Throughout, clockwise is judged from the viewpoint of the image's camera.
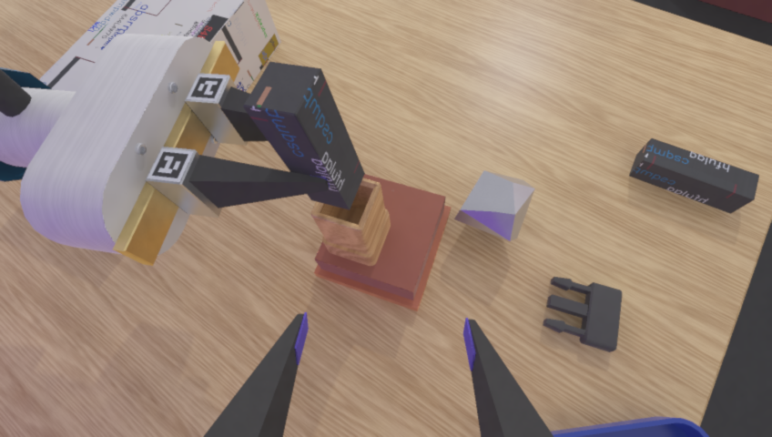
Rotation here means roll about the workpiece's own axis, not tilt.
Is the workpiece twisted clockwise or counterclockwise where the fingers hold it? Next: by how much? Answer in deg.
Clockwise, 9°
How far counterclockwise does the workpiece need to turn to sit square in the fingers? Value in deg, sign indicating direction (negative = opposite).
+9
